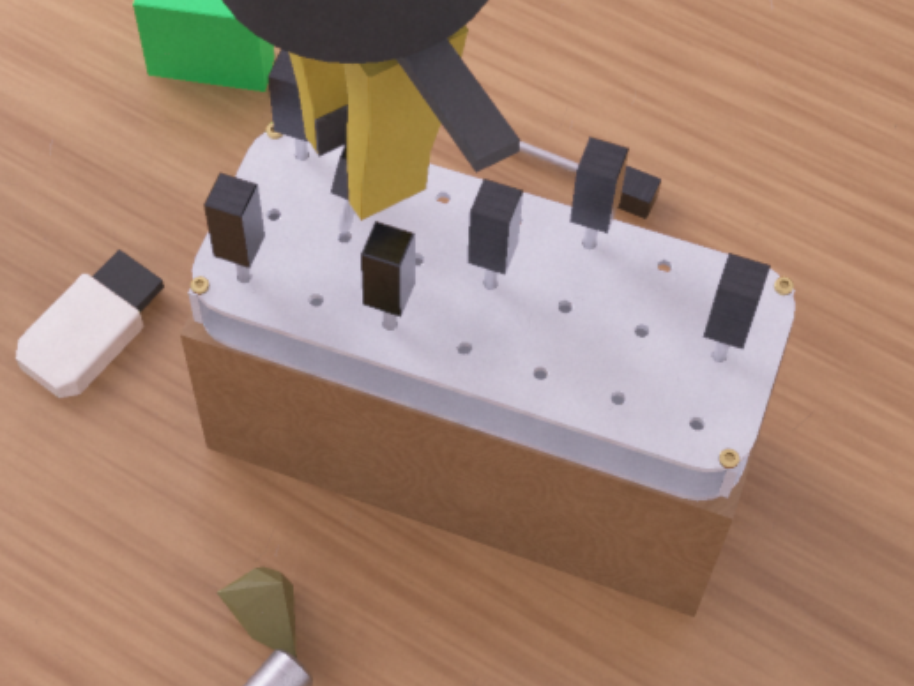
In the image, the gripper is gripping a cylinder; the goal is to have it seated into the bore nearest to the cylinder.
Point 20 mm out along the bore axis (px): [342, 202]

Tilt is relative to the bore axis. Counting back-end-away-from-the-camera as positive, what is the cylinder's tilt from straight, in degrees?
-13 degrees

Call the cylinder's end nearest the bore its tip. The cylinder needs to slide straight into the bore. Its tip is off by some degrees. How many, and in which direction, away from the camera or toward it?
13 degrees, away from the camera.

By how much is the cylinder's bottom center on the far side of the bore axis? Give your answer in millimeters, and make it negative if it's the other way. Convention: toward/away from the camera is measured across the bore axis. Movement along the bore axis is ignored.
0
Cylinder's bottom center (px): [344, 226]
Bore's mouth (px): [344, 237]
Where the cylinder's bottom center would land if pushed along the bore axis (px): [344, 237]
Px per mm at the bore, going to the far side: 2.7
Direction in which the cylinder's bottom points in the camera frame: [-0.09, 0.28, 0.96]

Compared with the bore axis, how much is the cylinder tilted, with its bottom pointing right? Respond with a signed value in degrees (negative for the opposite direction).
-7

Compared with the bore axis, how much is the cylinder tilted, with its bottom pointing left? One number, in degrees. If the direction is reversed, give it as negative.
+7
